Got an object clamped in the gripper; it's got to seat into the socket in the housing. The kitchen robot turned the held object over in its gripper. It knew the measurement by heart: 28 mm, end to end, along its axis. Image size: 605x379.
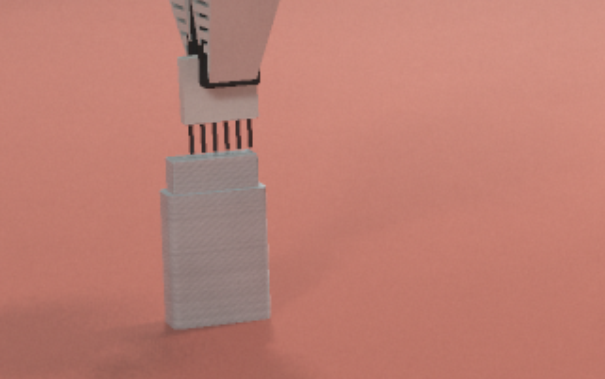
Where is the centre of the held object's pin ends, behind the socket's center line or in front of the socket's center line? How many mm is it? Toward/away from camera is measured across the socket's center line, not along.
Unclear from this view: probably between 5.0 mm in front and 8.0 mm behind. I'd look again from closer, or from another side.
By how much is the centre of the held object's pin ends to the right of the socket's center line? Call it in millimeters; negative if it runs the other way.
3.0
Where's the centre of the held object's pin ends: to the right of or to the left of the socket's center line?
Right
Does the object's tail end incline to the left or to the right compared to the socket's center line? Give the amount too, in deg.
0.8° left
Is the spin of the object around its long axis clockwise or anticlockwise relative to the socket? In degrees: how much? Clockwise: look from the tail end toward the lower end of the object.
0.0°
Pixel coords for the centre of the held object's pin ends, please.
(221, 150)
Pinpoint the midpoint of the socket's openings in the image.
(211, 155)
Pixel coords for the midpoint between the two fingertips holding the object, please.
(224, 82)
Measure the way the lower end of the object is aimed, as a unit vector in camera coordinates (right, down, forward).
[0.05, 0.99, 0.14]
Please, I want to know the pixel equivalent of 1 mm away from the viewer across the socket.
0.7
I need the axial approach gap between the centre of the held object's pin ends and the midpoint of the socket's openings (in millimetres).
0.3
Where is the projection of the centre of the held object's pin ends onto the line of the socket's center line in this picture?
(211, 153)
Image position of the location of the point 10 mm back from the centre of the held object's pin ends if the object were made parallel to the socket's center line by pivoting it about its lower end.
(220, 116)
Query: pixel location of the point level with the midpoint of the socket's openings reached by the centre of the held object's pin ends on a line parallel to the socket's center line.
(221, 151)
